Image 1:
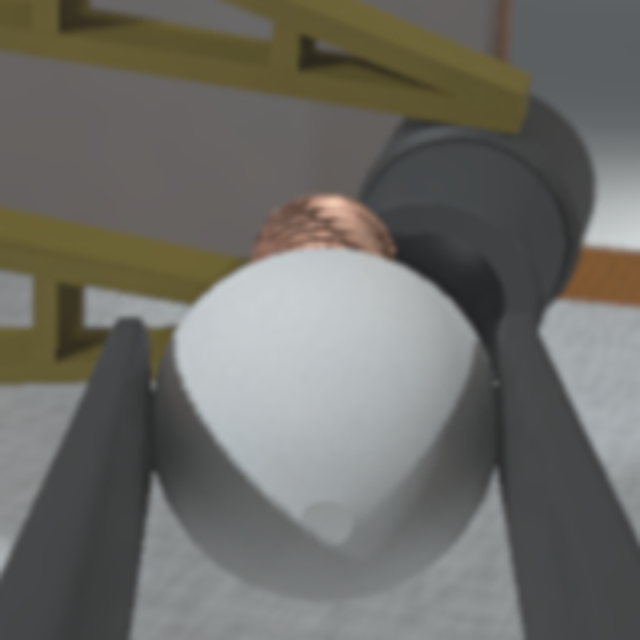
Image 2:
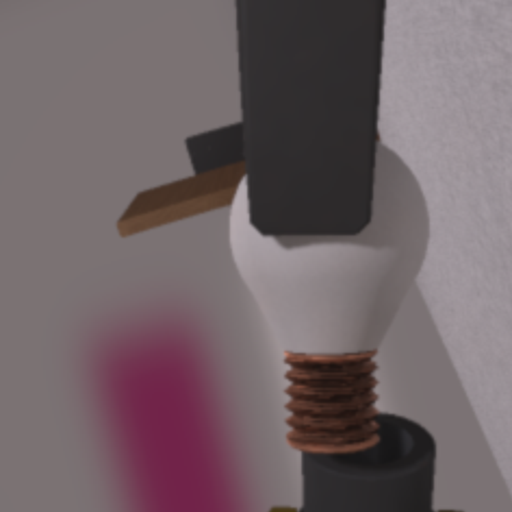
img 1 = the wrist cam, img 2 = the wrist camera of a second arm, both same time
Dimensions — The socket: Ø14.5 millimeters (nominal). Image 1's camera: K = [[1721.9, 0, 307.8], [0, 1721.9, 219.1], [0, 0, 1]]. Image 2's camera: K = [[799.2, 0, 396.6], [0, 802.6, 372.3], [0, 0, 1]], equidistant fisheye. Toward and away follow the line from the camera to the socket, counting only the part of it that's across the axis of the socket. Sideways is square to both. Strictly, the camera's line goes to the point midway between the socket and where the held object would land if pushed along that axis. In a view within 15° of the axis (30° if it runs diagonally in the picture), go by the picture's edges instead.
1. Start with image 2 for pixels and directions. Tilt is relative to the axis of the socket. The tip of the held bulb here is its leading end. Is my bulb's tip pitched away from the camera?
No.
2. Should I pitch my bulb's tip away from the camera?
Yes.
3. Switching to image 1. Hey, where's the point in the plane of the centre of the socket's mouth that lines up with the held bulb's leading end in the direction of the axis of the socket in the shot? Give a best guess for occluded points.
[338, 231]
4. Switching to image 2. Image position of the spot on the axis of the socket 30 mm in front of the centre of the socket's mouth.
[372, 262]
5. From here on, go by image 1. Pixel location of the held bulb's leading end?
[323, 256]
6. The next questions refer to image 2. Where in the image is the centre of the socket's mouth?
[368, 441]
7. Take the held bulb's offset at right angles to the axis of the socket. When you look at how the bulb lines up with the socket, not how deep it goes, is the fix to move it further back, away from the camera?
Yes
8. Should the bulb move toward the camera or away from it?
away
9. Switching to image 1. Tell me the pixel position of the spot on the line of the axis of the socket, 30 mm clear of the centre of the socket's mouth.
[359, 457]
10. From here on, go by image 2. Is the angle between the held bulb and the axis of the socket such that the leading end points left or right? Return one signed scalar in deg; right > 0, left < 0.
1
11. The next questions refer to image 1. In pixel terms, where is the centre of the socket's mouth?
[434, 298]
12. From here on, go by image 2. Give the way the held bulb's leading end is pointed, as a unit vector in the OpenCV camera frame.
[0.00, 0.99, 0.15]
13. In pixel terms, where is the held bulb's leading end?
[332, 442]
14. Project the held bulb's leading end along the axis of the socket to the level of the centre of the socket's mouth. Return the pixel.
[332, 475]
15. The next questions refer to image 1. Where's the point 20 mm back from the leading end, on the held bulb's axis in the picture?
[323, 356]
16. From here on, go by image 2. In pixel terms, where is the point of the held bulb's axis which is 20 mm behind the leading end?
[330, 305]
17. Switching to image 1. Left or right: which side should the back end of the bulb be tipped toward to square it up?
Left
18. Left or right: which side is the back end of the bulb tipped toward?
Right
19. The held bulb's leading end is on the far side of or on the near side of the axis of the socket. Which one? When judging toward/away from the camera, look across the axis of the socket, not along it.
near side
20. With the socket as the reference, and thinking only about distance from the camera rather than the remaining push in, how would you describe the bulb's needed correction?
Further from the camera
